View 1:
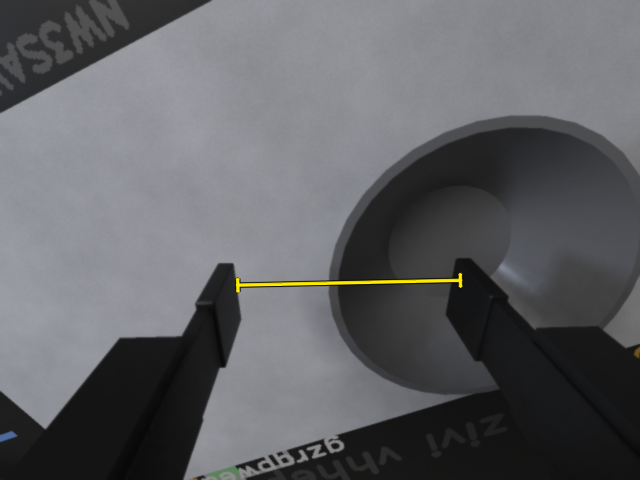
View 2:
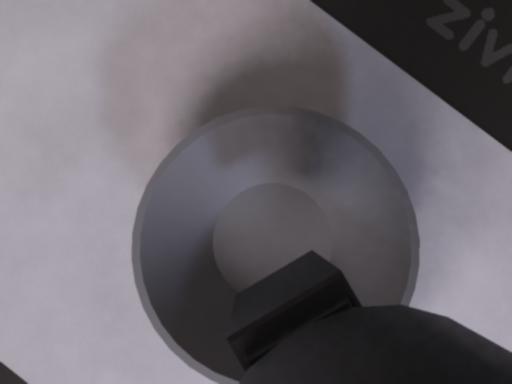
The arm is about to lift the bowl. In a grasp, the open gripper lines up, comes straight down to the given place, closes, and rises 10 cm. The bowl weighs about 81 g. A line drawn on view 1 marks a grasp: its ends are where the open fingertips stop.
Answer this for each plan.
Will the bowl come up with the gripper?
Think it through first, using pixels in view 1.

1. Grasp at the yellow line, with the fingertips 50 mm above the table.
Open fingertips: (237, 285) and (460, 280)
Way in: clear.
Between the pads: nothing. They close 12 mm short of it.
Answer: No
